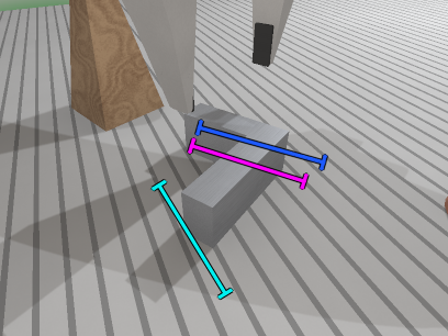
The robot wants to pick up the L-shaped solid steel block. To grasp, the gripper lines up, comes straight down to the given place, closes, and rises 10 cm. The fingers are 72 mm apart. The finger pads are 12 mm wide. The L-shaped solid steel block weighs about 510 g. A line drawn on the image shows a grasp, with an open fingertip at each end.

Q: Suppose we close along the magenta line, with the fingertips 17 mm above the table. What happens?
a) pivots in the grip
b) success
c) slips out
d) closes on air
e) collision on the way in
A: b
